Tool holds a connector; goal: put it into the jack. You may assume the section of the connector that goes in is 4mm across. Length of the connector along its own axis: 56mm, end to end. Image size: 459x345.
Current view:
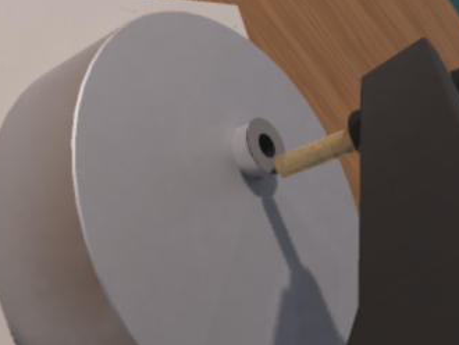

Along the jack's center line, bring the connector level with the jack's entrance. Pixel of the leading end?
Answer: (273, 170)
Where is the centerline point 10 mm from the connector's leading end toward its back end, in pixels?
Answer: (324, 150)
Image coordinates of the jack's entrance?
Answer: (266, 145)
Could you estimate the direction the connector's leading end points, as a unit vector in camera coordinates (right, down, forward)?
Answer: [-0.75, 0.36, 0.56]
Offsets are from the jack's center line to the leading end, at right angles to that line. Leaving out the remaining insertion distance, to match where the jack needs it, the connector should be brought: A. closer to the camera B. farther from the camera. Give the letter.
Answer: B
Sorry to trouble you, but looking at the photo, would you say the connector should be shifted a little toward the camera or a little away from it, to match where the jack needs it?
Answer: away
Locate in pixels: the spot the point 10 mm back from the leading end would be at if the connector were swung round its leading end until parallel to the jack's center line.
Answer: (325, 148)
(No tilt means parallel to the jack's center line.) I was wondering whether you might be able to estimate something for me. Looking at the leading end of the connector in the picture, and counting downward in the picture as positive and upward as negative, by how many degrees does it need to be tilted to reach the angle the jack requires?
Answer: +2°
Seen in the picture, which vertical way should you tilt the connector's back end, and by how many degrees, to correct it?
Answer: Up, 2°
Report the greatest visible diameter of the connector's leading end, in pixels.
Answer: 16
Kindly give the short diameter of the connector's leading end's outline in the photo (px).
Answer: 9
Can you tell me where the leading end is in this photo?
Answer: (279, 167)
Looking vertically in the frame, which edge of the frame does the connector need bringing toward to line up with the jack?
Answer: The top edge
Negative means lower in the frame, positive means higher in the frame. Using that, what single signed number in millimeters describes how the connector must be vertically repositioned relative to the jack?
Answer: +4.5 mm
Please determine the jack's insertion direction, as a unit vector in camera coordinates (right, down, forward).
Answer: [-0.76, 0.39, 0.53]
